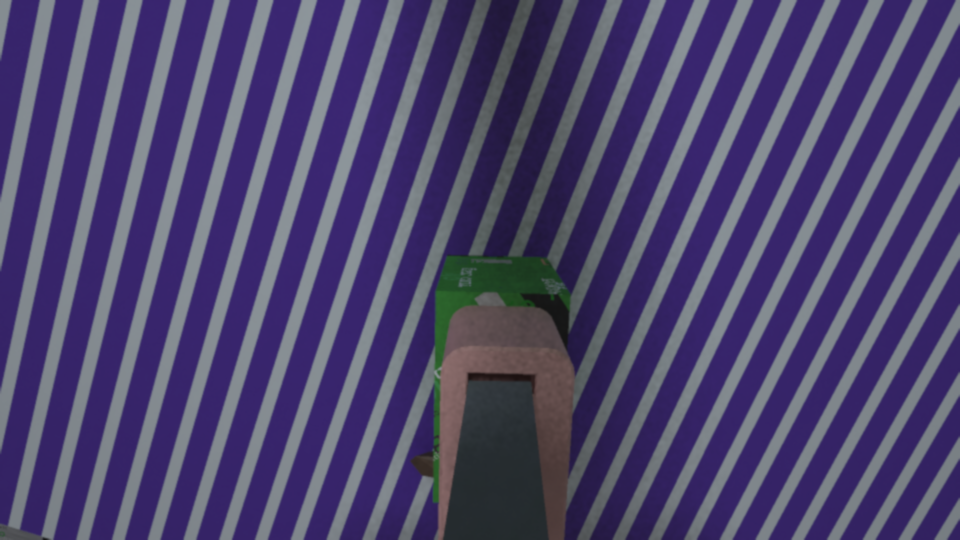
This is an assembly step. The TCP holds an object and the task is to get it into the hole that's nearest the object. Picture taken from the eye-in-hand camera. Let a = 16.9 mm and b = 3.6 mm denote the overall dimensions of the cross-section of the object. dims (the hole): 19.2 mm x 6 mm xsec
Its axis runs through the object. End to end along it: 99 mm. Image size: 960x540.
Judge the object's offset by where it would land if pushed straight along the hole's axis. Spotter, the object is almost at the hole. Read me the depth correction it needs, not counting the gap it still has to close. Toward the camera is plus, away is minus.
-2 mm

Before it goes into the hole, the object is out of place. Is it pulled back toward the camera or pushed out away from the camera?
Pulled back

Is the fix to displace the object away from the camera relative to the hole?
Yes

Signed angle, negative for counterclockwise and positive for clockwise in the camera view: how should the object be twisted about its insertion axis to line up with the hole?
1.6°

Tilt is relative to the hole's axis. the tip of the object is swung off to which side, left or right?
right

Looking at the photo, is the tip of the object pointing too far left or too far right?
It's pointing too far right.

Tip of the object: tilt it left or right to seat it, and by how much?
Left by 2.5°
